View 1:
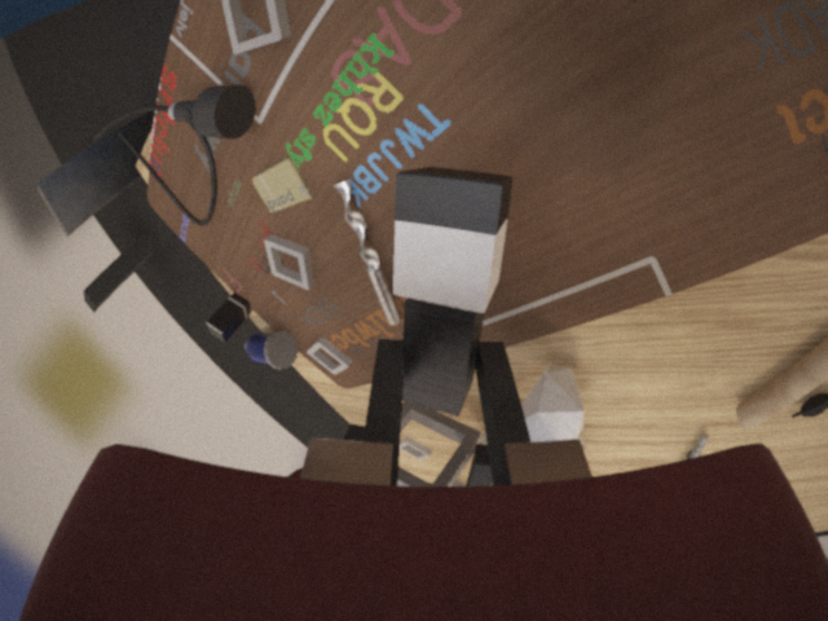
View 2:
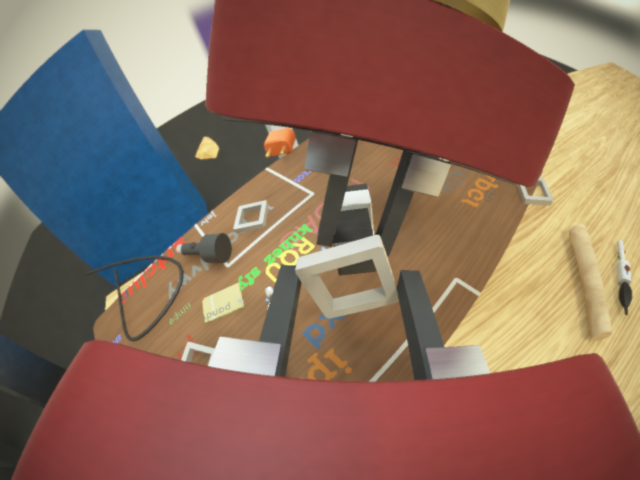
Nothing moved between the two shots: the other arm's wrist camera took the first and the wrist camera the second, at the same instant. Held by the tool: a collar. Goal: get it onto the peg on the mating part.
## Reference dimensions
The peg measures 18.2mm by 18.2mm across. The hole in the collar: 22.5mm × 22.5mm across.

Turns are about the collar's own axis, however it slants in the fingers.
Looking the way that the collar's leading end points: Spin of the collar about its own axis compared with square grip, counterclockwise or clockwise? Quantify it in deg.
23 degrees counterclockwise
